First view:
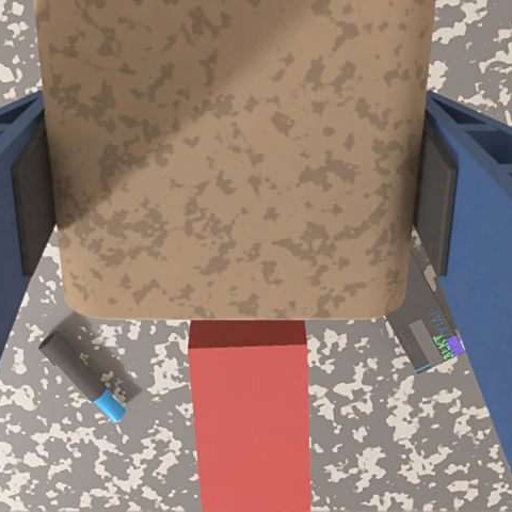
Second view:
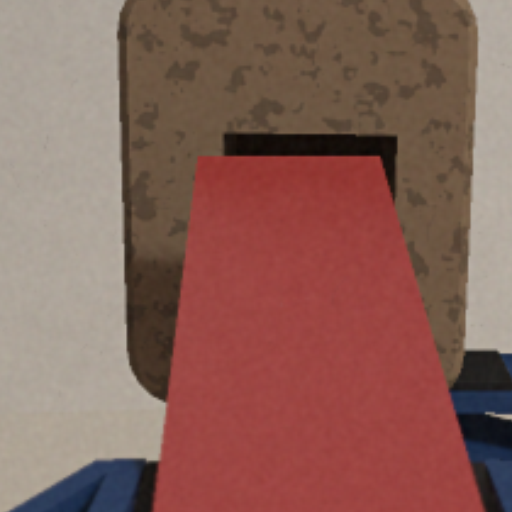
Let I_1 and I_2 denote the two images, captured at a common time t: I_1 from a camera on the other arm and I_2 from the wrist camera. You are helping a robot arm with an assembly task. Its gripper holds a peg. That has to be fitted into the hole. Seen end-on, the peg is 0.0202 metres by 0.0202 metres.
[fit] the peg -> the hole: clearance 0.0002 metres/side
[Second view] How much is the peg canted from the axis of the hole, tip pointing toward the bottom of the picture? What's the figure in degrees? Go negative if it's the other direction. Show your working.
Tip at [289, 244]
50 mm back along its center line: [299, 396]
If it were straight, that would be at [284, 368]
The difference has a component of 27.9 px toward the bottom of the picture
At about 10.98 px/mm, that's 27.9 / 10.98 = 2.5 mm
Its tail end leans asin(2.5 / 50) = 3° that way, so its tip points toward the top of the picture
So: -3

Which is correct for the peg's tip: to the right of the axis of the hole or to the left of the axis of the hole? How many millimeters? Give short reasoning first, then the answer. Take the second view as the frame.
Tip at [289, 244], hole at [309, 220]
Gap along the axis ≈ 13.9 mm
Pushed straight in, it lands at [290, 219]
Its miss has a component of 19.3 px left
Scale that way ≈ 8.28 px/mm
Offset = 19.3 / 8.28 = 2.3 mm
So: Left, 2.3 mm
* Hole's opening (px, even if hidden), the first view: [248, 252]
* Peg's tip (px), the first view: [247, 311]
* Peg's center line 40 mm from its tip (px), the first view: [256, 480]
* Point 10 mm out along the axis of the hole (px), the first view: [248, 301]
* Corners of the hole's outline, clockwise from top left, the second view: [223, 132], [397, 135], [392, 305], [224, 303]
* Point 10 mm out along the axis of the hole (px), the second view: [309, 238]
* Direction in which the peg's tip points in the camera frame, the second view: [-0.05, -0.43, 0.90]
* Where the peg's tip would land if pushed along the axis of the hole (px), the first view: [247, 245]
